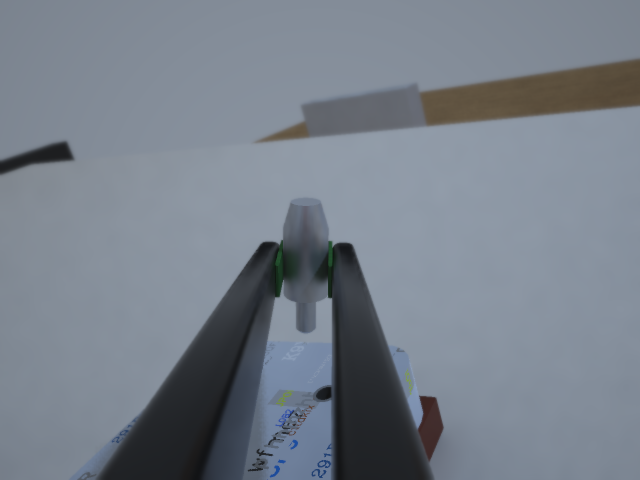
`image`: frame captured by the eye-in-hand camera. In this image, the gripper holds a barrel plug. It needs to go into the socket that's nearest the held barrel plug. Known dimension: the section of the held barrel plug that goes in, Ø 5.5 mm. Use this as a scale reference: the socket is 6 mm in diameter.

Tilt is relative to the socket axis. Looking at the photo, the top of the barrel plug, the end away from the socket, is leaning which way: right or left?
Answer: right
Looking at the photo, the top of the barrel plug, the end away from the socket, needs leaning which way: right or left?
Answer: left
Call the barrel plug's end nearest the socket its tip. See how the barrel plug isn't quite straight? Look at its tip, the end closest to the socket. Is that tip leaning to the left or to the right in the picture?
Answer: Left
